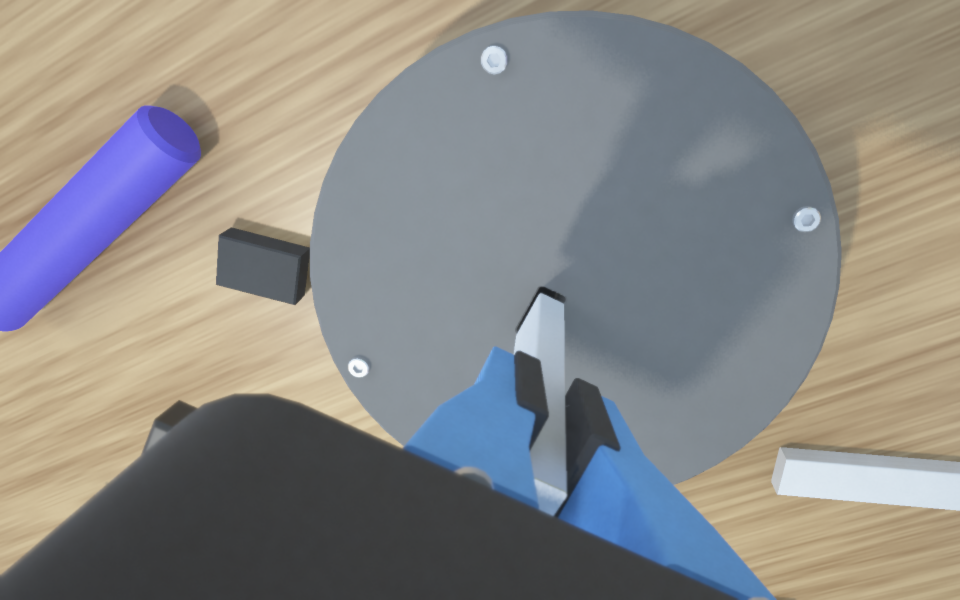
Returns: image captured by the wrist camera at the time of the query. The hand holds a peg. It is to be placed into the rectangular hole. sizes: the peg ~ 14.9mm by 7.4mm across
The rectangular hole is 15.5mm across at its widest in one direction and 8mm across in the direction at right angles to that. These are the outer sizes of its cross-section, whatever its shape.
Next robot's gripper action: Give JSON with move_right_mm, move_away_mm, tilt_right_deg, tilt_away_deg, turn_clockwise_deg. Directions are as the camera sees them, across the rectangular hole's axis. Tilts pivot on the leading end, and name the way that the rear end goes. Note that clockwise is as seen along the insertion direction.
{"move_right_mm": 0.2, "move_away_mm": -0.1, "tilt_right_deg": 0, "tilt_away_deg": 0, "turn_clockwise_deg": 0}
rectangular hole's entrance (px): (540, 315)
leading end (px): (539, 321)
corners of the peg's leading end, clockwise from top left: (540, 292), (565, 304), (539, 348), (515, 337)
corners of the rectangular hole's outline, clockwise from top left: (540, 285), (567, 298), (541, 343), (515, 331)
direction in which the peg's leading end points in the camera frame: [0.10, -0.40, 0.91]
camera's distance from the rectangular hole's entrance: 17.7 cm
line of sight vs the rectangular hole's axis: 24°
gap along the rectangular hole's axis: 4 mm
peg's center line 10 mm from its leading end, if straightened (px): (538, 337)
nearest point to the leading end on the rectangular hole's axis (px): (540, 320)
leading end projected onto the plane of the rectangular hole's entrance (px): (540, 315)
